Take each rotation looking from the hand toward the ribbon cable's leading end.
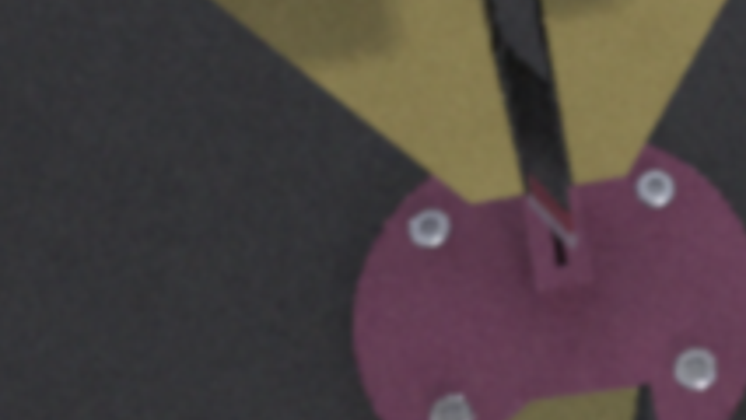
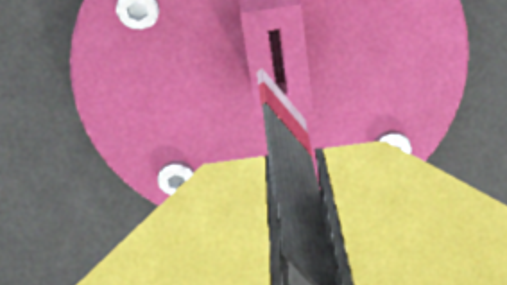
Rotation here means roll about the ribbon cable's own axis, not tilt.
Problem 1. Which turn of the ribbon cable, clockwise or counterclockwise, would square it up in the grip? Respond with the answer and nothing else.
Clockwise

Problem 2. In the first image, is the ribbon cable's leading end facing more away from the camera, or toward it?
Away

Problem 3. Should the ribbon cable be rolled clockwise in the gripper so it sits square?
Yes
